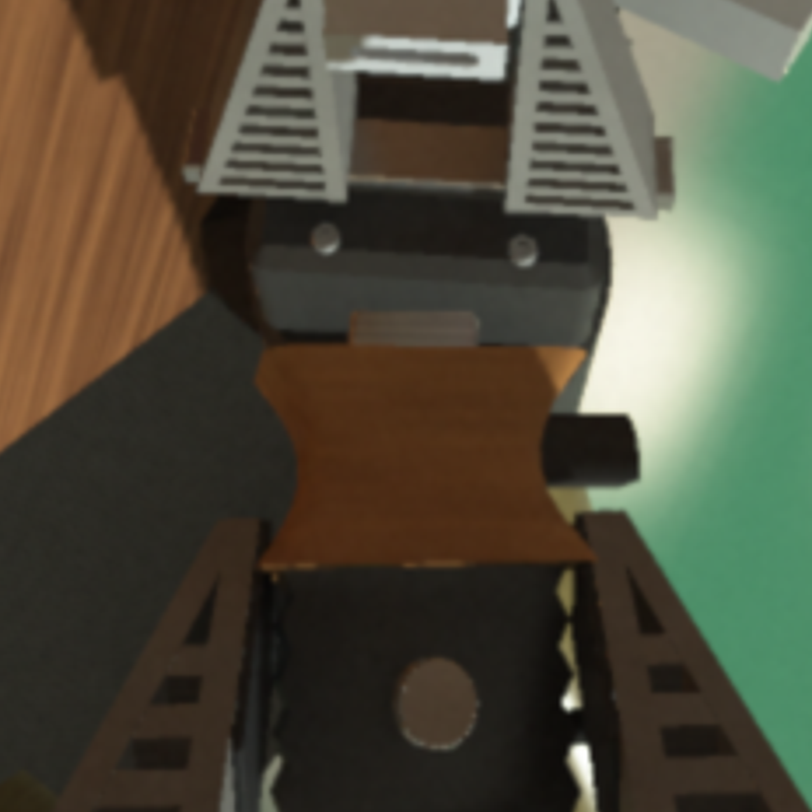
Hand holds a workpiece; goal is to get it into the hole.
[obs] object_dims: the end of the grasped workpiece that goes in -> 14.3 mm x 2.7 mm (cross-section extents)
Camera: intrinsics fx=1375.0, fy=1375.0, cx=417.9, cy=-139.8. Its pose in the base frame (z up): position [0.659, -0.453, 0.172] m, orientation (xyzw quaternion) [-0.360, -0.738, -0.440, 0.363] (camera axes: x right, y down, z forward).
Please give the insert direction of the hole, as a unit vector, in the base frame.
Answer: [-0.87, 0.18, -0.45]

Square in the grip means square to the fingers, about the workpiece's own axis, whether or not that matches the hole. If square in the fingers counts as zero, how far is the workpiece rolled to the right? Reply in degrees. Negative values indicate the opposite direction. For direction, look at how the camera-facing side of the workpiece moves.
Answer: +9
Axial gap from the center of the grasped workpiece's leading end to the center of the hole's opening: 30.7 mm

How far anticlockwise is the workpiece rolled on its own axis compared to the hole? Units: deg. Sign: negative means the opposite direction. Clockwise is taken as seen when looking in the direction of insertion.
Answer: -9
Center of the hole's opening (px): (414, 57)

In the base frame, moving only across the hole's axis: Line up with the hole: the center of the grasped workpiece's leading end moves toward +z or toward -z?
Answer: -z
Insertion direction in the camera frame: [0.07, -0.86, 0.51]
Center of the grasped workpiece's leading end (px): (413, 313)

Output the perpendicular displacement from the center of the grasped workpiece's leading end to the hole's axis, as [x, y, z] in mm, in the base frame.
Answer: [0.9, -0.3, -1.8]

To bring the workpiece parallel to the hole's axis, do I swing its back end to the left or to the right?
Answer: Left

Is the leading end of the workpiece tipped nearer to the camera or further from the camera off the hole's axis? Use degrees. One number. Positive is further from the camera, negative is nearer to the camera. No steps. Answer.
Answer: -1
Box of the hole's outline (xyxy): [351, 47, 477, 66]
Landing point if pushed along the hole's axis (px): (431, 58)
